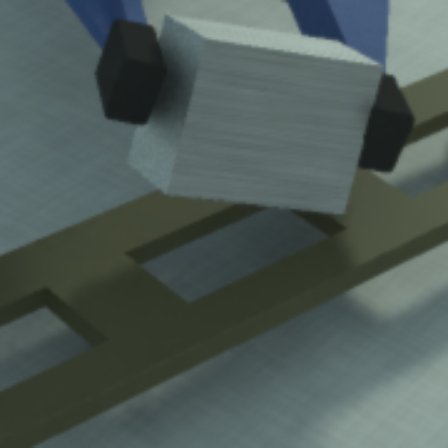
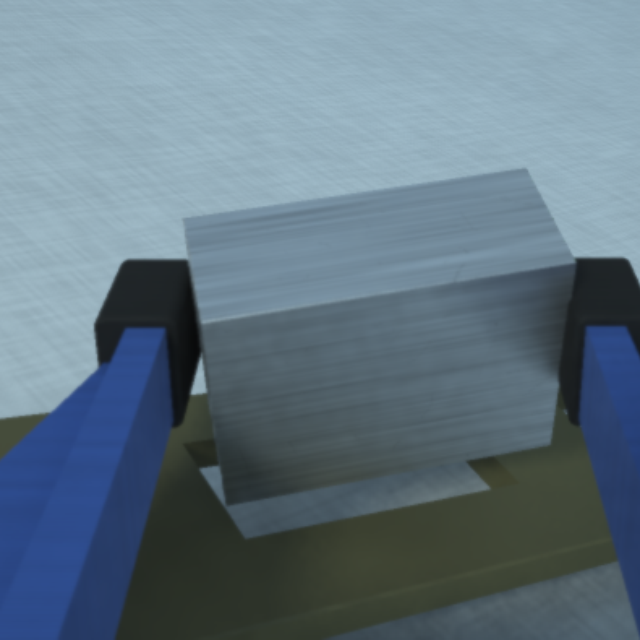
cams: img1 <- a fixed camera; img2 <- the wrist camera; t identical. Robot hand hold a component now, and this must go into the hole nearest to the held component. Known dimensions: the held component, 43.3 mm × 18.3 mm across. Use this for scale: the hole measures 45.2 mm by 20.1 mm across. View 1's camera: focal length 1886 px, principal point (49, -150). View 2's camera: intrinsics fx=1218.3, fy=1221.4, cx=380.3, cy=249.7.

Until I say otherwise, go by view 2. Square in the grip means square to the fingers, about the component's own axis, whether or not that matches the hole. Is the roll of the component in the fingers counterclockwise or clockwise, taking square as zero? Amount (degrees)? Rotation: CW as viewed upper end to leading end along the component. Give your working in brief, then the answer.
Across its leading end, its midline runs from (216, 452) to (528, 395)
Square in the fingers, that would run from (216, 423) to (536, 422)
So it's rolled about 13° counterclockwise
Final answer: Counterclockwise, 13 degrees
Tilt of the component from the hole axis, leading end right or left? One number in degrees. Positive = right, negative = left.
+11
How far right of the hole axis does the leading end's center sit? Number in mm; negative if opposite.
+1.1
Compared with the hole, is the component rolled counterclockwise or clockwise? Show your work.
Across its leading end, its midline runs from (216, 452) to (528, 395)
Matched to the hole, that would run from (229, 487) to (508, 364)
So it's rolled about 17° clockwise
Final answer: Clockwise
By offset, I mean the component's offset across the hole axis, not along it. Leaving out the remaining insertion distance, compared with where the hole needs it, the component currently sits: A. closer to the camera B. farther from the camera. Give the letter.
A
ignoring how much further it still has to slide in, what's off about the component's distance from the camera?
it's too close
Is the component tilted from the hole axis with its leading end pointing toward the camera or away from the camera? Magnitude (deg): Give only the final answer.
Away, 18 degrees
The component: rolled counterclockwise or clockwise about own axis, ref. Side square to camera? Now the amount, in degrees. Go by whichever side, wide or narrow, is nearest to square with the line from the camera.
Counterclockwise, 13 degrees
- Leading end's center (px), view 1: (235, 189)
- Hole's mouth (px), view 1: (237, 240)
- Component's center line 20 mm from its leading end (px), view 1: (259, 98)
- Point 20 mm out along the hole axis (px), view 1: (245, 159)
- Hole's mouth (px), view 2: (356, 464)
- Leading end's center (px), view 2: (376, 423)
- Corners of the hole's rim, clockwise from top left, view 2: (182, 443), (444, 404), (519, 483), (245, 538)
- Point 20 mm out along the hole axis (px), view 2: (390, 344)
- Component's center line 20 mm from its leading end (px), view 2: (375, 317)
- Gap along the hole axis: 10.0 mm
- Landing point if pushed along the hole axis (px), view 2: (359, 481)
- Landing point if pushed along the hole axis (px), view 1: (231, 229)
